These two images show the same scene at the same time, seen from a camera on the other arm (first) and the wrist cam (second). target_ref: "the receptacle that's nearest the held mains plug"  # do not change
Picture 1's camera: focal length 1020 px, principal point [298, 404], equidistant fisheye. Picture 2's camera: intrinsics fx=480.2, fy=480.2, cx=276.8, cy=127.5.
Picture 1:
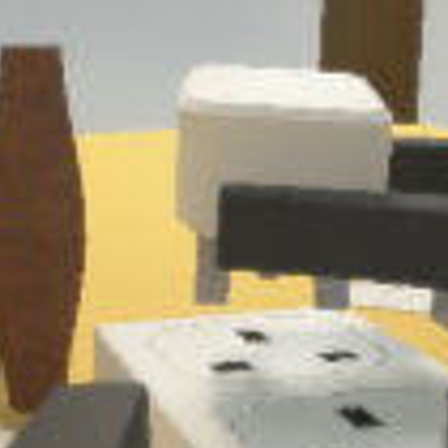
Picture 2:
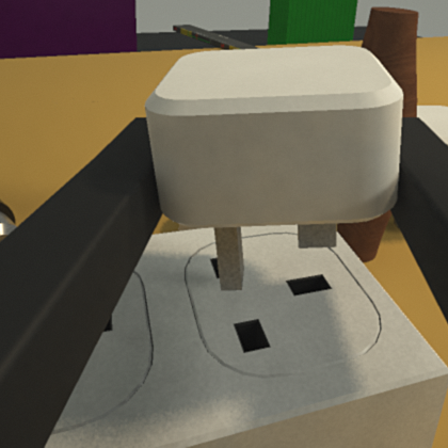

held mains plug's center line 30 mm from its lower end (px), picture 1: [279, 133]
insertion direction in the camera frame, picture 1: [-0.04, 0.94, 0.35]
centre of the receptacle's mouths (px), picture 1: [266, 346]
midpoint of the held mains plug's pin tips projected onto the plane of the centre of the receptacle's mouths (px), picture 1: [266, 346]

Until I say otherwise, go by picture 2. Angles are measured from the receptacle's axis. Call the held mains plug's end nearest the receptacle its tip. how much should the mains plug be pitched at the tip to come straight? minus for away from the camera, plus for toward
+2°

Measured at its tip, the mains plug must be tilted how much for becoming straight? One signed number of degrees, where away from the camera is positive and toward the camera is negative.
-2°
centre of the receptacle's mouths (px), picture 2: [277, 290]
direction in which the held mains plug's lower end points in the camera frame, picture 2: [0.04, 0.93, 0.38]
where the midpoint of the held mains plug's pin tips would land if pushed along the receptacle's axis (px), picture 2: [277, 290]
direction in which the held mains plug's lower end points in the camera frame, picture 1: [-0.07, 0.89, 0.45]

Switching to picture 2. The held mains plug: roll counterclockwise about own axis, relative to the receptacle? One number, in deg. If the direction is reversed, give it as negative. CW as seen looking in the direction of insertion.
-20
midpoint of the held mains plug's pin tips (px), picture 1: [268, 286]

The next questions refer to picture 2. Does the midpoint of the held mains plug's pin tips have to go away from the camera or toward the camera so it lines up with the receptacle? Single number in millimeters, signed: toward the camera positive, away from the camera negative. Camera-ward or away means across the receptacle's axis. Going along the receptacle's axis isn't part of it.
-0.1
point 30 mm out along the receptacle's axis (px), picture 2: [289, 168]
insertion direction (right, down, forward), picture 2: [-0.07, 0.93, 0.36]
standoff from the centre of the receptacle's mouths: 12.0 mm
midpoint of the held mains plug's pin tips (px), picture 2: [281, 244]

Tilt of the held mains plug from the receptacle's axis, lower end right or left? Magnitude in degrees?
right, 7 deg

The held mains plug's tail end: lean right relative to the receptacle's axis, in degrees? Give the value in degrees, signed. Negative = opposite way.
-7
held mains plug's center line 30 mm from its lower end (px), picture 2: [275, 113]
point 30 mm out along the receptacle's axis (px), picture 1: [272, 193]
